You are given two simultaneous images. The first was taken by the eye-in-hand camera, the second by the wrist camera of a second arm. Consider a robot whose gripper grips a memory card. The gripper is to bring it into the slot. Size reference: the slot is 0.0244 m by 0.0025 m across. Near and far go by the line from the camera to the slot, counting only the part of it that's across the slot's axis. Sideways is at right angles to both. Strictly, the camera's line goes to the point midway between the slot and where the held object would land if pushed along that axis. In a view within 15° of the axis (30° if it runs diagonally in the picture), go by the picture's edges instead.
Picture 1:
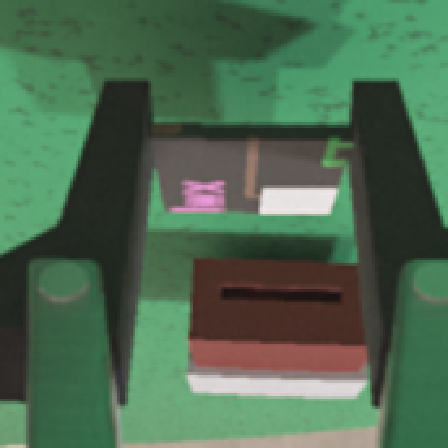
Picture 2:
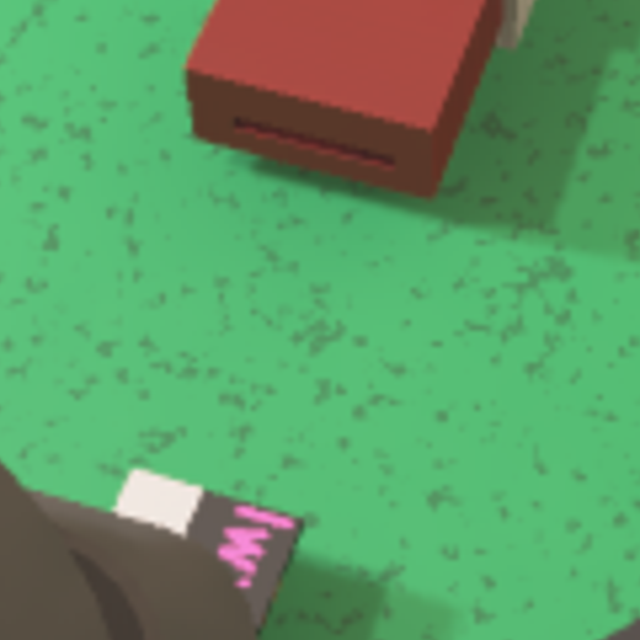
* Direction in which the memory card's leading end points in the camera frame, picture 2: [0.24, -0.74, 0.62]
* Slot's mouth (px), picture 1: (282, 293)
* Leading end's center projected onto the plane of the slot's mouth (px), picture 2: (357, 152)
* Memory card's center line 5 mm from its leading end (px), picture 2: (204, 528)
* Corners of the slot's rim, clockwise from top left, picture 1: (221, 285), (343, 289), (342, 302), (220, 297)
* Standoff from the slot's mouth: 57.6 mm
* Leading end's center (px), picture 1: (246, 206)
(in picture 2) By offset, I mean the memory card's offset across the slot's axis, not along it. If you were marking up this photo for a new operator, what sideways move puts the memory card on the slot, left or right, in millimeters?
Left, 6.5 mm
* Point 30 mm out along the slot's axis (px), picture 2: (240, 312)
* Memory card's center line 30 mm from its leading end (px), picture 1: (252, 137)
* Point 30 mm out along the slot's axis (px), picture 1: (287, 254)
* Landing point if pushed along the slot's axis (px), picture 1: (247, 295)
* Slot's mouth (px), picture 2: (312, 143)
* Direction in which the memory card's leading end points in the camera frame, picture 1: [0.03, 0.43, 0.90]
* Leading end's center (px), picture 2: (218, 496)
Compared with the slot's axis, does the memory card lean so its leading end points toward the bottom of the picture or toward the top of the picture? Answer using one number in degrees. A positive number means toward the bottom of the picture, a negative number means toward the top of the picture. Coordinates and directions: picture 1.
-2
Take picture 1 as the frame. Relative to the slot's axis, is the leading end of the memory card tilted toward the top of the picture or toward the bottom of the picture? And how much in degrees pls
Up, 2°
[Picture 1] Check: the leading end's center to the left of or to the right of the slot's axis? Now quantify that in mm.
Left, 7.0 mm
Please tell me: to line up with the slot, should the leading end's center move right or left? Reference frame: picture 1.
Right
